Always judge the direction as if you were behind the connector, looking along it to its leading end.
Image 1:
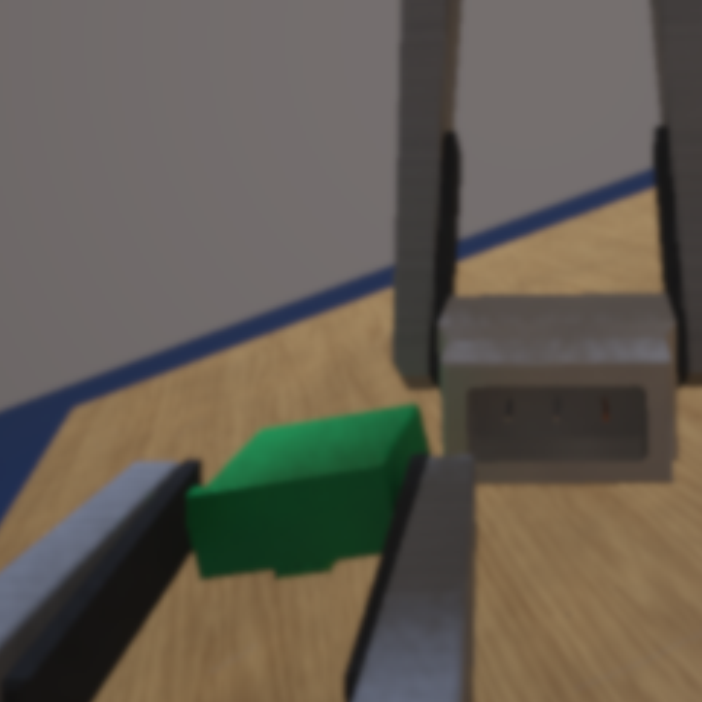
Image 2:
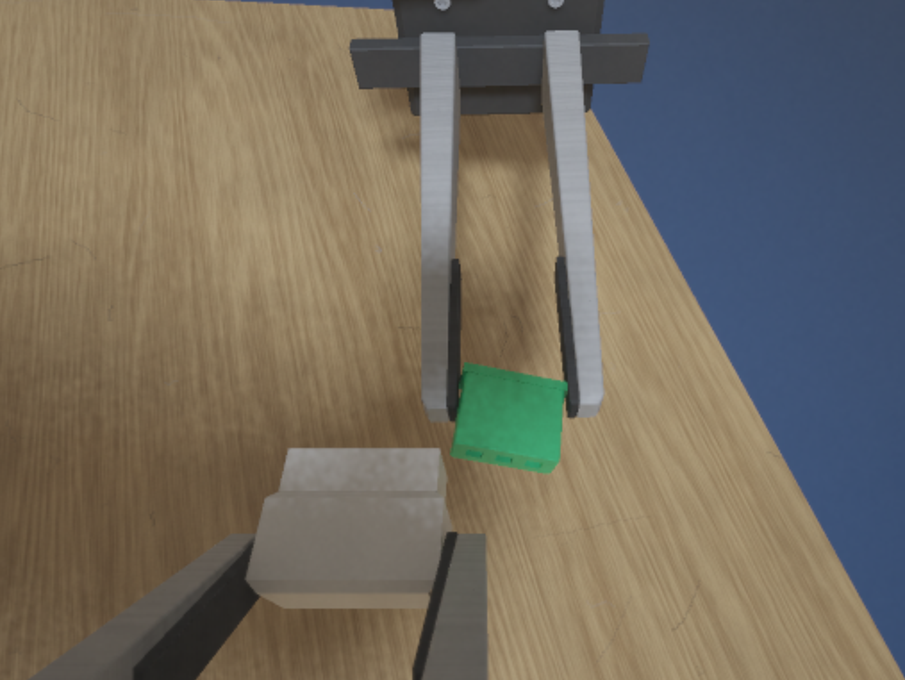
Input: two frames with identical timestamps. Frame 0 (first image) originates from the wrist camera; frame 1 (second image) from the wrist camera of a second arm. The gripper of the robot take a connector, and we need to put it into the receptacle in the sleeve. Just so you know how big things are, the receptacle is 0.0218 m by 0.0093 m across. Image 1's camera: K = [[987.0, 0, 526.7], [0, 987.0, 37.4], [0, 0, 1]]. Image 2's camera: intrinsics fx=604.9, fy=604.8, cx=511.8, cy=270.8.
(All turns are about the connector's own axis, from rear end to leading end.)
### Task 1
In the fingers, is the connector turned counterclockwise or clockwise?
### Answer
counterclockwise
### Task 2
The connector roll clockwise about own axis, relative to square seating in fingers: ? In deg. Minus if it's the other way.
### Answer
-11.3
